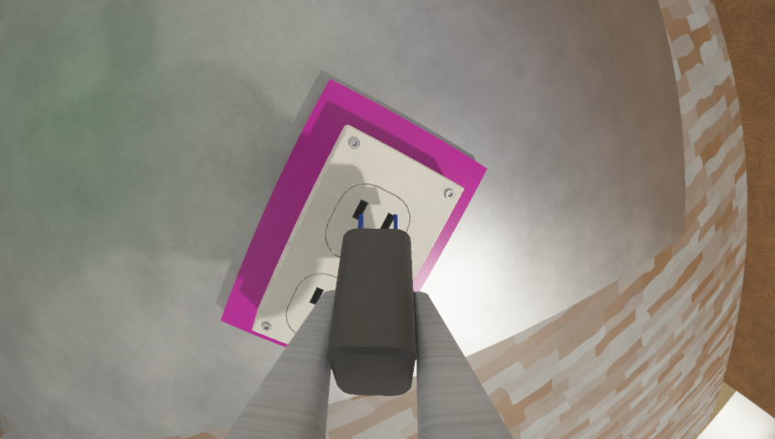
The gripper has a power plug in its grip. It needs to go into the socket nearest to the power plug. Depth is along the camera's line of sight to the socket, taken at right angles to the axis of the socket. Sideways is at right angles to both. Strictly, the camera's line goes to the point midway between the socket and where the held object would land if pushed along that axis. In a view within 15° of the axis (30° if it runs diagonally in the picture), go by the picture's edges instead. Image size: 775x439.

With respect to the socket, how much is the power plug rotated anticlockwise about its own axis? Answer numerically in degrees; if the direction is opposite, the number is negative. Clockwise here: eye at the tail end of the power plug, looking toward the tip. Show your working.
Across its tip, its midline runs from x=360, y=229 to x=397, y=229
Matched to the socket, that would run from x=362, y=222 to x=394, y=236
So it's rolled about 31° anticlockwise
Final answer: 31
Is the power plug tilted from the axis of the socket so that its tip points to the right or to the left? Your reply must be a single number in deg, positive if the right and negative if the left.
22
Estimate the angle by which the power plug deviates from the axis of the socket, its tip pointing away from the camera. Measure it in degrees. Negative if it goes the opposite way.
-20
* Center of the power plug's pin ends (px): x=378, y=229
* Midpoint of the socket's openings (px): x=368, y=227
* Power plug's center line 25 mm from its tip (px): x=376, y=280
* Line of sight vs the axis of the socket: 17 deg
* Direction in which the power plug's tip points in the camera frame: [0.01, -0.66, 0.75]
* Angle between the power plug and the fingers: 0 deg
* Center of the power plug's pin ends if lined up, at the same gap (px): x=371, y=233
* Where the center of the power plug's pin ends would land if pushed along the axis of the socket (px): x=375, y=223
